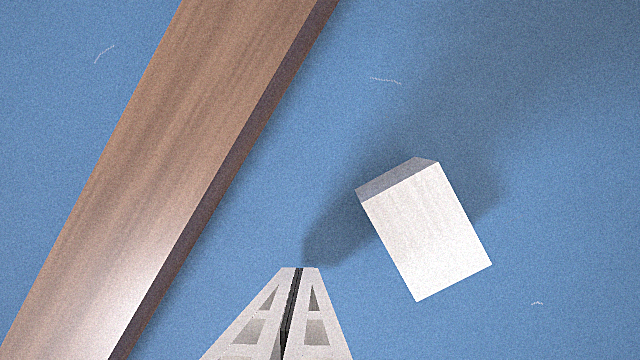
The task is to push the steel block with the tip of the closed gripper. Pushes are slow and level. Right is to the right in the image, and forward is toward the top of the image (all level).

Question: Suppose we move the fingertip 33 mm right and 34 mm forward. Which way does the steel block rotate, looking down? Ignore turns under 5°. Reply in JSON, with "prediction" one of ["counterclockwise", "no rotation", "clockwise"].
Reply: {"prediction": "clockwise"}

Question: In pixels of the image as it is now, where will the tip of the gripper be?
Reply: (407, 177)
